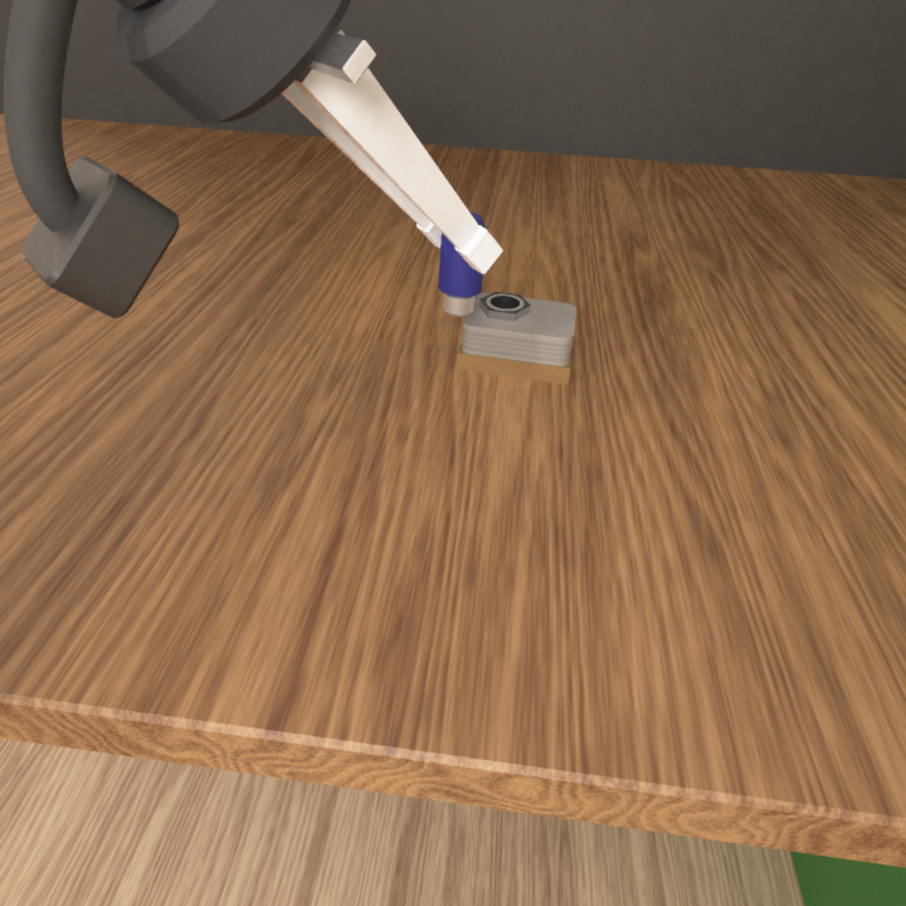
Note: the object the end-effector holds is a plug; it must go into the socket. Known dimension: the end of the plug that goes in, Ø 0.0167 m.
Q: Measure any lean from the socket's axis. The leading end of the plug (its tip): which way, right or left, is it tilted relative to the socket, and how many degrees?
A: Left, 2°
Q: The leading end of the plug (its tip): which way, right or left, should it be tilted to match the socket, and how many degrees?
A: Right, 2°
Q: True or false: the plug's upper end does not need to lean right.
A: true
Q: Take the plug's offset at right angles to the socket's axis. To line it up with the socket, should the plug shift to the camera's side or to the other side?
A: the other side
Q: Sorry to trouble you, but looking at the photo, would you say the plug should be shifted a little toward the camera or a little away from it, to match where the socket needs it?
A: away
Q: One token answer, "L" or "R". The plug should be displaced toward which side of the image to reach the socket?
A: R
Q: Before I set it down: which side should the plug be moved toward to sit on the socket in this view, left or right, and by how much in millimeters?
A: Right, 26 millimeters
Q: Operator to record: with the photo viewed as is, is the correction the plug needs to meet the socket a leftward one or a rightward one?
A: Rightward
